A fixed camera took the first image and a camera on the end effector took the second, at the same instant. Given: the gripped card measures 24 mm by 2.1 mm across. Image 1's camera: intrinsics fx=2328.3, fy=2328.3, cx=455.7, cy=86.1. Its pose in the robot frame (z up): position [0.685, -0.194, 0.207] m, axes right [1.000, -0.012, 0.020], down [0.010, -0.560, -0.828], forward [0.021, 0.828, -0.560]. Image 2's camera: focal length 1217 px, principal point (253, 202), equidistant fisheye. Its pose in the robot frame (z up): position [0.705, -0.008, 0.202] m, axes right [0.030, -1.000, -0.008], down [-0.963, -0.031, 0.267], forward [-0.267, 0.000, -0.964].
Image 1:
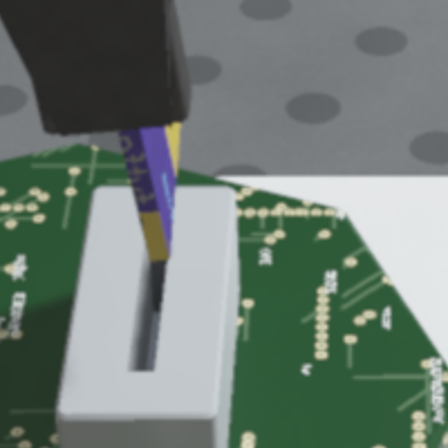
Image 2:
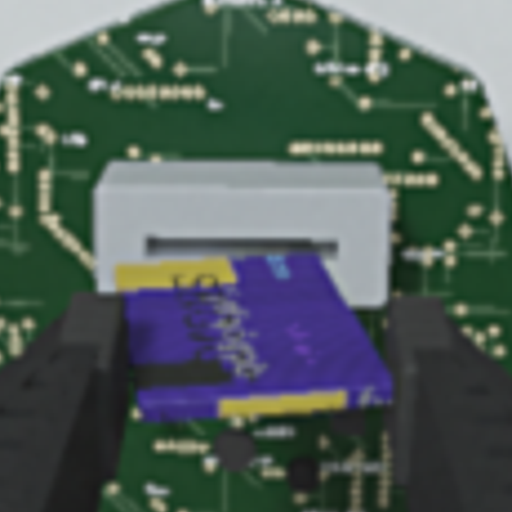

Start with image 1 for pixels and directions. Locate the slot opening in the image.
(150, 293)
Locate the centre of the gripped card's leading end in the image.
(166, 171)
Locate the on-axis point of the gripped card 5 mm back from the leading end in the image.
(159, 137)
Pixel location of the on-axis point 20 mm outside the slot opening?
(139, 134)
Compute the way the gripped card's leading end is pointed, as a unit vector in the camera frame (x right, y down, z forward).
[0.07, 0.70, 0.71]
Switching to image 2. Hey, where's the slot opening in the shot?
(242, 248)
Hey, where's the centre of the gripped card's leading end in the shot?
(216, 266)
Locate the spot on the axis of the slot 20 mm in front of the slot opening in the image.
(239, 303)
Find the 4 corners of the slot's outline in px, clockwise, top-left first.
(145, 236), (339, 239), (338, 260), (145, 257)
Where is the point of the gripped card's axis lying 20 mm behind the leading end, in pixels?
(246, 345)
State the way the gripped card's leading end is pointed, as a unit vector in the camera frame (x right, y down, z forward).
[-0.18, -0.35, 0.92]
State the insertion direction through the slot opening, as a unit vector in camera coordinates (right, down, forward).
[0.01, -0.27, 0.96]
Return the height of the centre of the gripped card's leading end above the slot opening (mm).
13.6
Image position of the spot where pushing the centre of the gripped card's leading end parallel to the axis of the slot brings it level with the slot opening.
(220, 232)
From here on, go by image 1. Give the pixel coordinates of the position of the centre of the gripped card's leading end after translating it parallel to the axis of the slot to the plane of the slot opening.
(173, 276)
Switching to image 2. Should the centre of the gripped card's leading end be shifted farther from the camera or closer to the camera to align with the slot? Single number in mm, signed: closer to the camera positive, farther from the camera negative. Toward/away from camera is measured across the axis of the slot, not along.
-1.9
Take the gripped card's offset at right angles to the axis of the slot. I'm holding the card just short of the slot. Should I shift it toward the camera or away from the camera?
I should shift it away from the camera.
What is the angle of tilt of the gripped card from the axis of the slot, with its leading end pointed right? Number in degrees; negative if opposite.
-11
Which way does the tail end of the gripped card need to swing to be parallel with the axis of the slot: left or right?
left
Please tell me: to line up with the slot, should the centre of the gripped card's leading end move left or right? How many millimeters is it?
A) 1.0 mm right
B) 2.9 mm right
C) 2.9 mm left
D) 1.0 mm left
B
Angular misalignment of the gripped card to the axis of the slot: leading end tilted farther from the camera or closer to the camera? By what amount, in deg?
4 deg closer
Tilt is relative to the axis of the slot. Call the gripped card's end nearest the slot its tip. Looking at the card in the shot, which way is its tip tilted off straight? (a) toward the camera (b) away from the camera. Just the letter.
a
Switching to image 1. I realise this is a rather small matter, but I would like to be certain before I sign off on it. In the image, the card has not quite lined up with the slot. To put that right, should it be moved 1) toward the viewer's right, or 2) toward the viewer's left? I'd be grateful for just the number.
2
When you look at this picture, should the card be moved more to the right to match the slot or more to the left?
left
